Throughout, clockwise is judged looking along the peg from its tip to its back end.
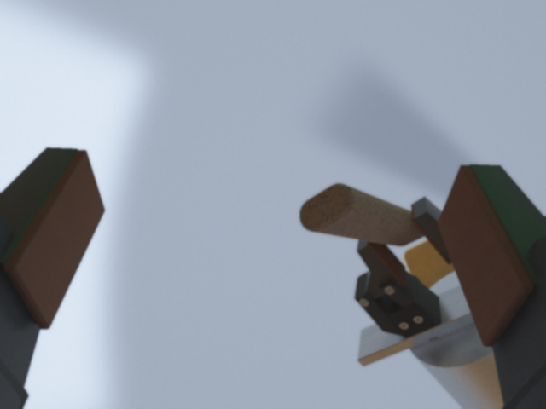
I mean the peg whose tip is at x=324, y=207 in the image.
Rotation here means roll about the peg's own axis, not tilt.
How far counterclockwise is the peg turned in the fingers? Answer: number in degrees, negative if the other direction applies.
-1.6
